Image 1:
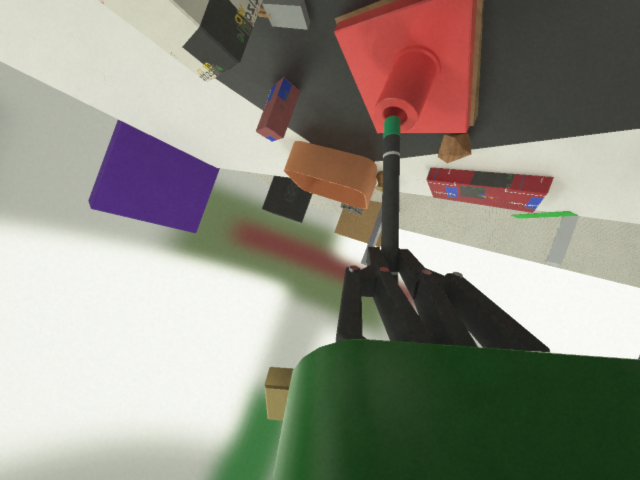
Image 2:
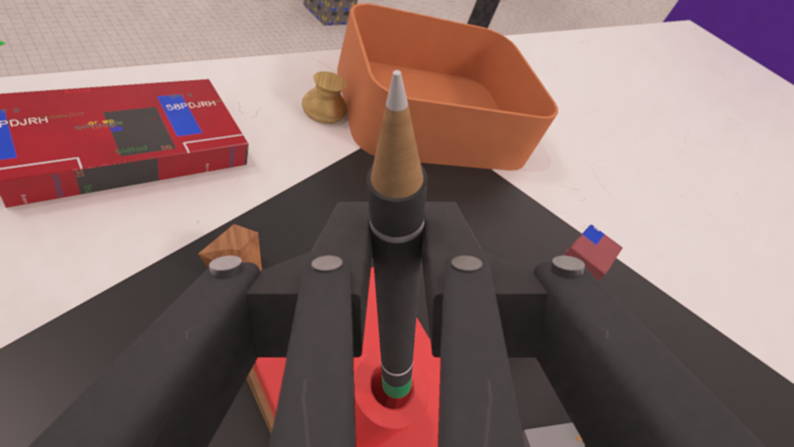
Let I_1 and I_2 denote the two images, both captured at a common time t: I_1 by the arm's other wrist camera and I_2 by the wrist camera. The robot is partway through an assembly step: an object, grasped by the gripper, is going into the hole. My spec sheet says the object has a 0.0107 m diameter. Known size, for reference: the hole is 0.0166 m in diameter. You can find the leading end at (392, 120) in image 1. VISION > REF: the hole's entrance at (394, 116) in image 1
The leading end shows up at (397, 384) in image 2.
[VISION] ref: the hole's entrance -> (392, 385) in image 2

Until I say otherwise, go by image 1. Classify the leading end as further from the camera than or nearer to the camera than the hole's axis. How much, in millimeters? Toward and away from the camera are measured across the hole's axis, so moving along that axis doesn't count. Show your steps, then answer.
Image 1: leading end at (392, 120), hole at (394, 116)
Image 2: leading end at (397, 384), hole at (392, 385)
Let g be the gap along the axis, d the offset away from image 1's camera, and s the offset to the right in image 1
s ≈ -0.7 mm
In image 1 it looks 2.3 mm out along the axis: 0.79 g + 0.61 d = 2.3
In image 2 it looks 0.7 mm across the axis (down is positive): -0.72 d - 0.69 s = 0.7
Solving: g = 3.1 mm, d = -0.3 mm
So: nearer, 0.3 mm
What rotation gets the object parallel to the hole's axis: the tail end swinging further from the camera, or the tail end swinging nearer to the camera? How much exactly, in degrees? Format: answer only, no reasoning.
further, 1°
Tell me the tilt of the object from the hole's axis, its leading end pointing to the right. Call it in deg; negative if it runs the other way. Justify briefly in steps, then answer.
Leading end at (392, 120)
50 mm back along its center line: (390, 190)
If it were straight, that would be at (364, 185)
The difference has a component of 26.5 px to the right
At about 1.53 px/mm, that's 26.5 / 1.53 = 17.3 mm
Its tail end leans asin(17.3 / 50) = 20° that way, so its leading end points to the left
So: -20
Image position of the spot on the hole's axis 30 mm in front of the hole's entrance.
(378, 155)
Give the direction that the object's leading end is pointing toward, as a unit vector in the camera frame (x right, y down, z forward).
[0.06, -0.99, 0.13]
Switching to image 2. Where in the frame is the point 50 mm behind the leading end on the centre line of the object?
(397, 329)
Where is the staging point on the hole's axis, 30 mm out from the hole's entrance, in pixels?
(423, 357)
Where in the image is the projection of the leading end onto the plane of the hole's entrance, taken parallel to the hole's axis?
(394, 387)
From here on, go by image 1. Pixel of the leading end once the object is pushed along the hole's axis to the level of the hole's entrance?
(393, 116)
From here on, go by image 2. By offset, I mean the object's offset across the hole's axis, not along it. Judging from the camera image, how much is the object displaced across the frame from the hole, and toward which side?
0.7 mm toward the right
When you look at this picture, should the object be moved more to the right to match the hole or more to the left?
left
